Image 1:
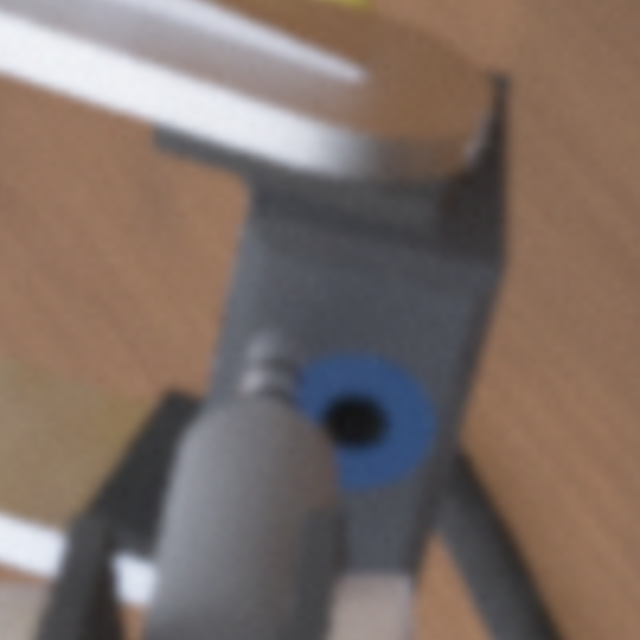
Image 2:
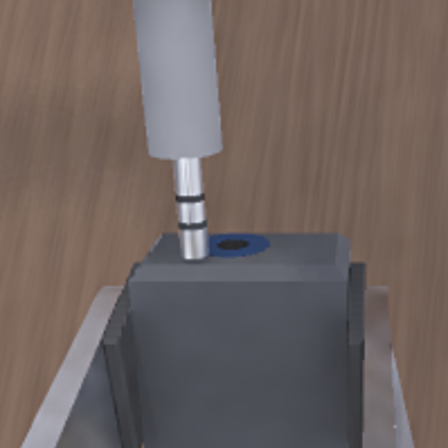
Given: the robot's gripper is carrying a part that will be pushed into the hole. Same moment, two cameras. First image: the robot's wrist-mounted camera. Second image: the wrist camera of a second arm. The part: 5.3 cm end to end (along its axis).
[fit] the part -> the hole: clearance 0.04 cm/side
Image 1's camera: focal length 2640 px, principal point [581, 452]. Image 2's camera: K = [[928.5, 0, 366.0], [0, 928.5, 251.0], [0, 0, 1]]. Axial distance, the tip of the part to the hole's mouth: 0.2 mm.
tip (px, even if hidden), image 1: [278, 350]
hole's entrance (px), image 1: [354, 422]
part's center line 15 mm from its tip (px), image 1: [256, 479]
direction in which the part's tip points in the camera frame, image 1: [-0.02, -0.51, 0.86]
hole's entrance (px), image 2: [232, 245]
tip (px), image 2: [195, 258]
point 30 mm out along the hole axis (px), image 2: [220, 12]
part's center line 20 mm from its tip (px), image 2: [181, 101]
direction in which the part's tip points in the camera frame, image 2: [0.02, 0.94, 0.34]
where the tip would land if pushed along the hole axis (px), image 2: [195, 259]
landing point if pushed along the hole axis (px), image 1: [278, 349]
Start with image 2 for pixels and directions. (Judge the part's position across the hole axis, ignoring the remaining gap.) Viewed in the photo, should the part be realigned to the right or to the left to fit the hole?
Right
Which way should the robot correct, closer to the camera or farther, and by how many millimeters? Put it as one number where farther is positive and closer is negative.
+4.8 mm
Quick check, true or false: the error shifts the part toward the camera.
True
